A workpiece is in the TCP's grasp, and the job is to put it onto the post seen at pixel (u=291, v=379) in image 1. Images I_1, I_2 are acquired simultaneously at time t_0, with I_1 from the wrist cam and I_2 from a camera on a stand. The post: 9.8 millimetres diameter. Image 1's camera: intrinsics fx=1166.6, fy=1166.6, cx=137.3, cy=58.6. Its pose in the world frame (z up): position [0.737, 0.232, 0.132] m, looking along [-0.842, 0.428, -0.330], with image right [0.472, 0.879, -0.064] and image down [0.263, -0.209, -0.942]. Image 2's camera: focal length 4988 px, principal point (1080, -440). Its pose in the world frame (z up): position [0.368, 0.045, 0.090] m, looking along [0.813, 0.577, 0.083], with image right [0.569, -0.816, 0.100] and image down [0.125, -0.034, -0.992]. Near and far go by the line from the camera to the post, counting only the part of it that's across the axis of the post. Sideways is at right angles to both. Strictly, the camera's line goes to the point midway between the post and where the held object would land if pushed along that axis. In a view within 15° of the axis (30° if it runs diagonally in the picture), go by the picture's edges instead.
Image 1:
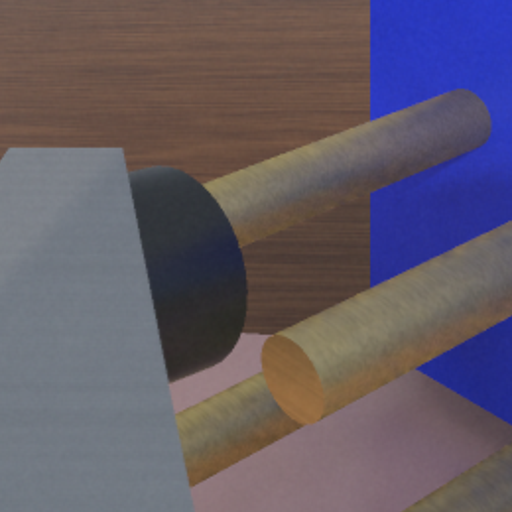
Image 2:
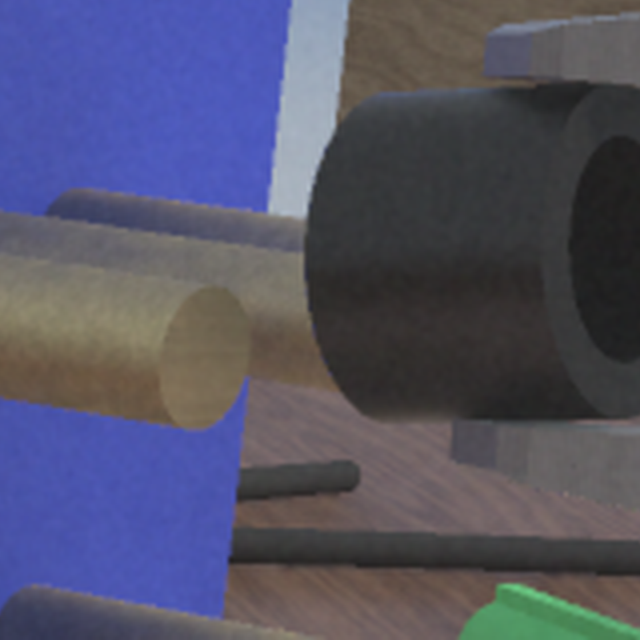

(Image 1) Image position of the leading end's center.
(176, 266)
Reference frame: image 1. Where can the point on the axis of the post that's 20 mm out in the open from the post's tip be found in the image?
(136, 459)
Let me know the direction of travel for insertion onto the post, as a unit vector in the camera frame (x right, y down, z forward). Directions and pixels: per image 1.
[0.82, -0.24, 0.52]
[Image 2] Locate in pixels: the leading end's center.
(389, 257)
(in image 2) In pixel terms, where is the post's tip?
(492, 348)
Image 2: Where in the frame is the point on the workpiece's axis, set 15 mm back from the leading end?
(575, 251)
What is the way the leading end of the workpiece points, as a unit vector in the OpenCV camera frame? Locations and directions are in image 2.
[-0.92, 0.08, 0.38]
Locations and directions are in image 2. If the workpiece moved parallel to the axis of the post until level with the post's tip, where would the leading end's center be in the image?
(366, 254)
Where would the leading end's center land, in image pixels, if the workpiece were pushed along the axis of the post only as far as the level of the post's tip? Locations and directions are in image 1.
(190, 260)
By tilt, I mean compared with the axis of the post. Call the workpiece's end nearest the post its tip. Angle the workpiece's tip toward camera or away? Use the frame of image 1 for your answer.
toward
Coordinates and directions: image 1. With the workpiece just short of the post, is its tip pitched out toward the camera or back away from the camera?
Back away from the camera
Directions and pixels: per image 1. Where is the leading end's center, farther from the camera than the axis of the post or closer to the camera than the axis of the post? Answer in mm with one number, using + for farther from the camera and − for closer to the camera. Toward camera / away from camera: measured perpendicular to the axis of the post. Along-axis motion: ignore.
+9.0
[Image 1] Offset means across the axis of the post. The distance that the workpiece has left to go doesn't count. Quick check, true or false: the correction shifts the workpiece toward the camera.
True
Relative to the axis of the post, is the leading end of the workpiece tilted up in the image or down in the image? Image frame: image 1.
Down
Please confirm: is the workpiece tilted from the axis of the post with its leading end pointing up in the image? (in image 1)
No
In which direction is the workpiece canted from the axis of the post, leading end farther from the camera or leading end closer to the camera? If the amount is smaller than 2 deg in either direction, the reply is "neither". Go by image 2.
Closer
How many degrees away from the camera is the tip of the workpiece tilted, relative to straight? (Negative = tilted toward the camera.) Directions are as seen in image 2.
-4°
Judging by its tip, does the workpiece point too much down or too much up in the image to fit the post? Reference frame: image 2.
down
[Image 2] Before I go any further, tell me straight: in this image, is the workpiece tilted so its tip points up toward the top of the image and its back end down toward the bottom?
No
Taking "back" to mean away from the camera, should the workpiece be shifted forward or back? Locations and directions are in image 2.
back
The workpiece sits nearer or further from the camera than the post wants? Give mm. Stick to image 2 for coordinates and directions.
Nearer, 17.6 mm.
